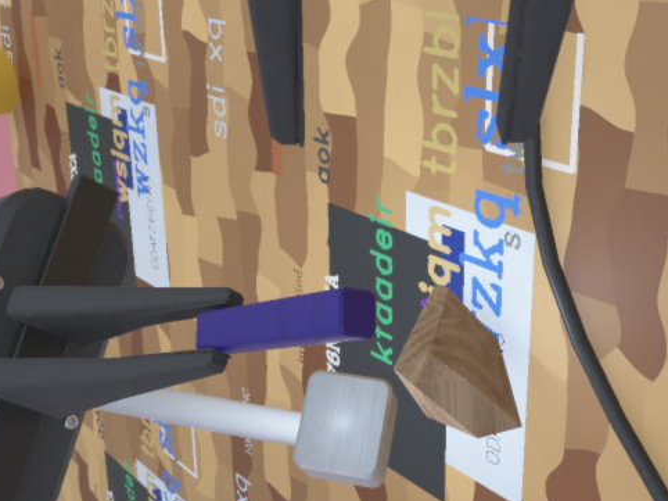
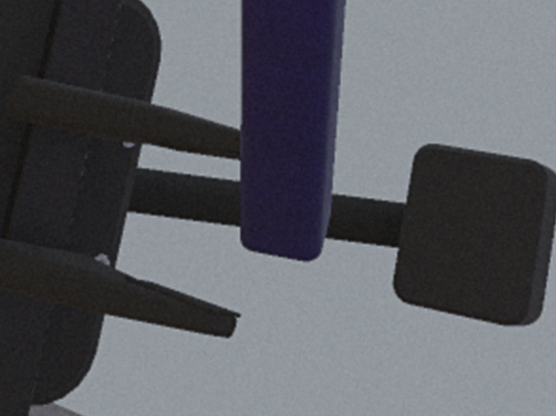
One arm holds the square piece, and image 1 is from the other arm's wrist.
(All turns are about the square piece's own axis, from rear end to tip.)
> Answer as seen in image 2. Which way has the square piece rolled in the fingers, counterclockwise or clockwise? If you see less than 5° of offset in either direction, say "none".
Clockwise
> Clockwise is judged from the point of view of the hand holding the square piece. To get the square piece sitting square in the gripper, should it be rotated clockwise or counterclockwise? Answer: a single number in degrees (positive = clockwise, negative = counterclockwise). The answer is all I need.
-15
